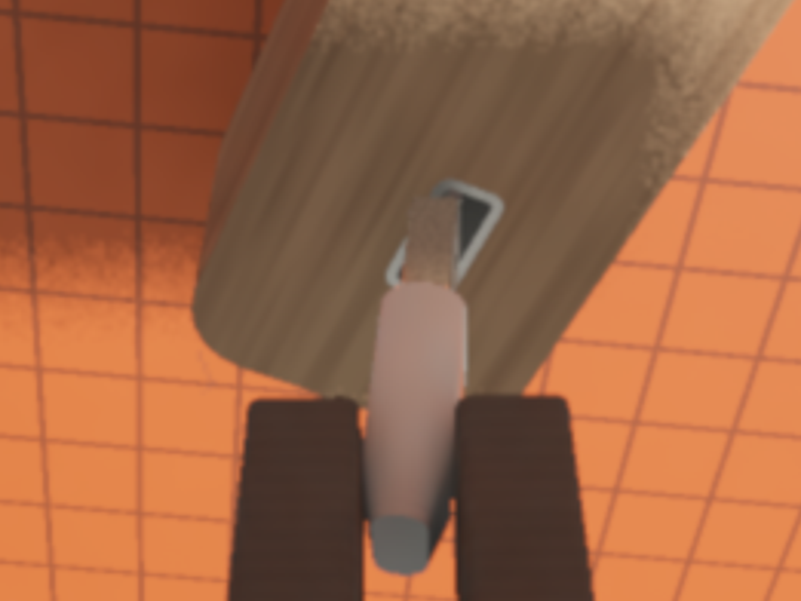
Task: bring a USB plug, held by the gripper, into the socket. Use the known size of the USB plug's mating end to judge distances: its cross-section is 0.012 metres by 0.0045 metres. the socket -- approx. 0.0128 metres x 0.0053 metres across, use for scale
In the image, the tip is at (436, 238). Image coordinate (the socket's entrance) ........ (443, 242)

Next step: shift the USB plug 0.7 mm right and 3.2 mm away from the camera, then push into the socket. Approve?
No. Tilt the USB plug's rear end 5° right and 10° toward the camera, pivoting on its tip. Twist it 25° clockwise, as seen from its rear end. Then make that move, and push it straight in.

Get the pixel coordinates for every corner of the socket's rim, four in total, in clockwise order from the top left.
(446, 186), (495, 204), (440, 295), (393, 278)

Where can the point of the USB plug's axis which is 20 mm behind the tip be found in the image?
(417, 400)

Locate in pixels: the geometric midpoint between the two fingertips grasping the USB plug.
(408, 477)

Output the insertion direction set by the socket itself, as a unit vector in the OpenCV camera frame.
[0.03, -0.67, 0.74]

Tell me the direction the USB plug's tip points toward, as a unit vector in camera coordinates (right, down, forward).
[0.11, -0.78, 0.61]

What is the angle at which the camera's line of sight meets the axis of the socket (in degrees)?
38°

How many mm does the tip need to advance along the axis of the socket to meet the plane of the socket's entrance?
3.7 mm

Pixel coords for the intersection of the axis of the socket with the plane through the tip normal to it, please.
(443, 264)

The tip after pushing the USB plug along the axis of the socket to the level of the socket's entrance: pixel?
(436, 216)
